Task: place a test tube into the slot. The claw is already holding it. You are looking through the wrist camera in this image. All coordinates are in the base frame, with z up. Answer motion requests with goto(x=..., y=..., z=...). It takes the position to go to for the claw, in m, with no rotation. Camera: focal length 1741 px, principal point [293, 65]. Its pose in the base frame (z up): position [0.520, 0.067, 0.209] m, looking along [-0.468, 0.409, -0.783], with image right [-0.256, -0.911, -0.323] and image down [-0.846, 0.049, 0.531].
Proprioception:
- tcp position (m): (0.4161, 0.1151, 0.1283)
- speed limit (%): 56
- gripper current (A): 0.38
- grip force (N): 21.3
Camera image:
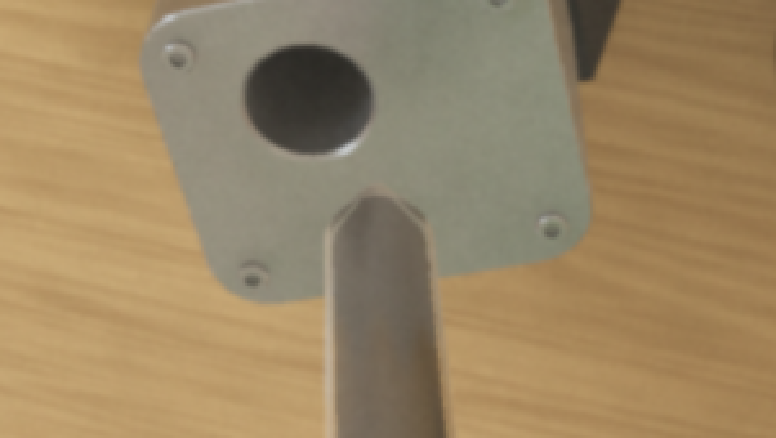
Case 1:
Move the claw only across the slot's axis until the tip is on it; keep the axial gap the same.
goto(x=0.4205, y=0.1228, z=0.1303)
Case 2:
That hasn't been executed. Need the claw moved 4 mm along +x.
goto(x=0.4201, y=0.1151, z=0.1283)
